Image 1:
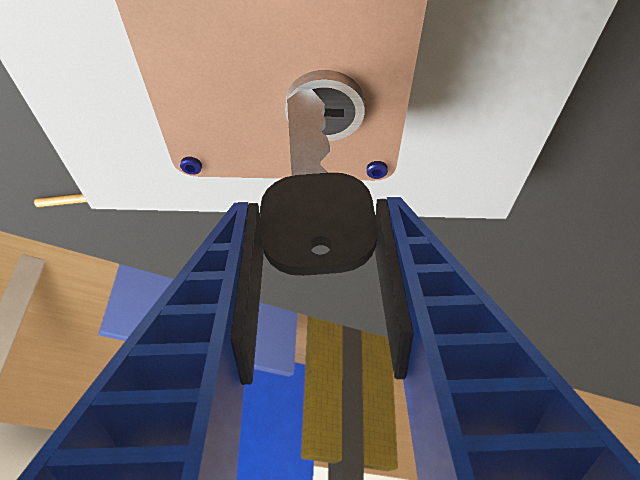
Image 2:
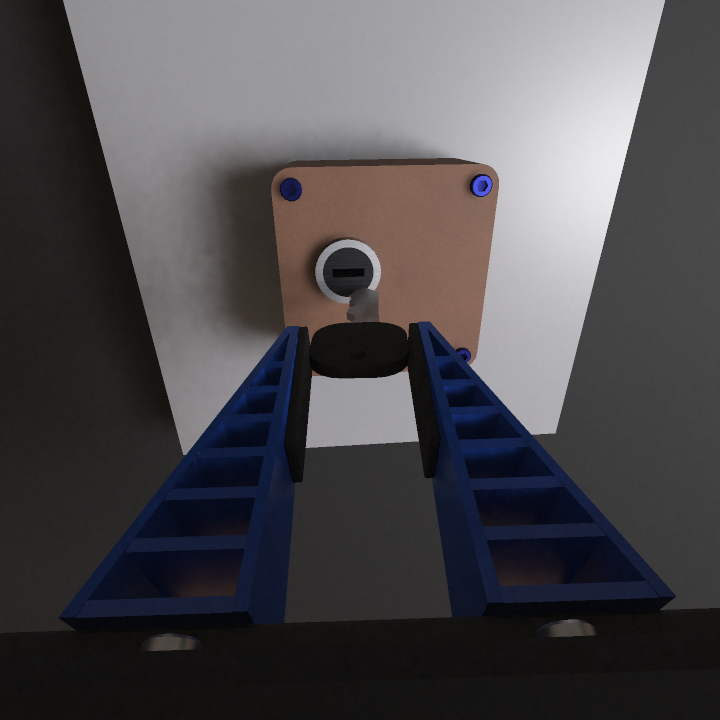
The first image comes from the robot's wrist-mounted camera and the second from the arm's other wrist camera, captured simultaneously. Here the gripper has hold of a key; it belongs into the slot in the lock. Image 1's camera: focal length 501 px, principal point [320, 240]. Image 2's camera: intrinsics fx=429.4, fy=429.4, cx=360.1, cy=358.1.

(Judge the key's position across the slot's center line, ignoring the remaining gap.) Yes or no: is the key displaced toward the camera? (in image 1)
Yes

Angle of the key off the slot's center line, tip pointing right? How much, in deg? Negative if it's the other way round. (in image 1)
-6

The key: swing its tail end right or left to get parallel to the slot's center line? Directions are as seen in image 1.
left

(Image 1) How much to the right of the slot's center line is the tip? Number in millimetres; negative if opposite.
-4.7

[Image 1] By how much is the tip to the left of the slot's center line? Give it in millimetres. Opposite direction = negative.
+4.7

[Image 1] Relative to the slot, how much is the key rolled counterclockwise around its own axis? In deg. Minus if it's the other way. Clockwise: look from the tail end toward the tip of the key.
+1

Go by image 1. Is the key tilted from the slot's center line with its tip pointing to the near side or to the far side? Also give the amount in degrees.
0°

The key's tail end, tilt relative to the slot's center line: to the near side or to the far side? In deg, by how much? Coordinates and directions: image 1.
0°
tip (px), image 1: [306, 93]
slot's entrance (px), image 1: [324, 112]
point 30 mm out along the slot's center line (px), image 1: [321, 210]
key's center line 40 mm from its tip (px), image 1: [319, 232]
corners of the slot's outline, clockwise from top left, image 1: [305, 108], [344, 108], [343, 116], [305, 116]
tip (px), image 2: [363, 291]
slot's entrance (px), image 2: [348, 272]
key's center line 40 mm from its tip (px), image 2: [359, 353]
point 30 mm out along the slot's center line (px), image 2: [355, 310]
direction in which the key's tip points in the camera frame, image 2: [0.03, -0.47, 0.88]
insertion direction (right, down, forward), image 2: [-0.08, -0.47, 0.88]
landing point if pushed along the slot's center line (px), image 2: [363, 291]
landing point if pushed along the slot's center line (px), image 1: [306, 92]

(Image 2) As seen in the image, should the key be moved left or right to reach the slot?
Left

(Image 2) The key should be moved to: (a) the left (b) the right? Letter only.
a
